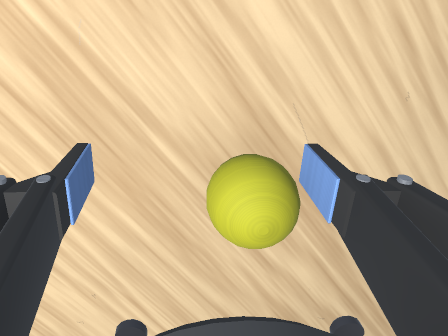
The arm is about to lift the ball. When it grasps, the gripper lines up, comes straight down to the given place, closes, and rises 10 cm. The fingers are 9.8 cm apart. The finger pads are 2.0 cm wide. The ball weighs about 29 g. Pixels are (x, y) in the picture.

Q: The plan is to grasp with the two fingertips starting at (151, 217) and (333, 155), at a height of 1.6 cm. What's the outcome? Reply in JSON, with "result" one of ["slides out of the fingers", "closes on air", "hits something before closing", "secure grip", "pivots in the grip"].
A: {"result": "secure grip"}
